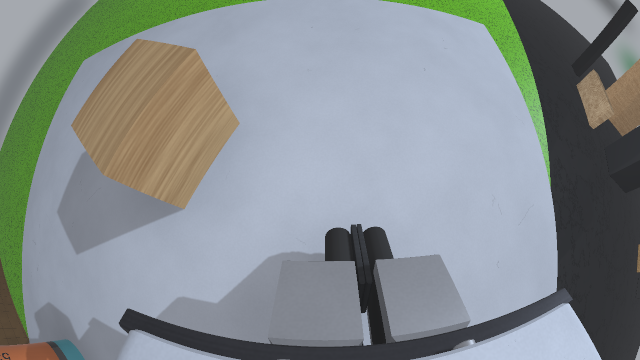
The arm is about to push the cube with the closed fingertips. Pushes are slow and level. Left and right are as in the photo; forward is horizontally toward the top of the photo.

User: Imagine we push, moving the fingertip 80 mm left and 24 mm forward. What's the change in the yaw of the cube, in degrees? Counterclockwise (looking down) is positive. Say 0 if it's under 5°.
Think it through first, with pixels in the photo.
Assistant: The push goes from (354, 241) to (171, 179).
In the photo, it goes mostly left.
The center of mass is at (153, 121). Projected to the push's height, it's at (172, 138).
The push's line passes below the center of mass.
Pushing left, below the center of mass, turns it clockwise.
Answer: -31
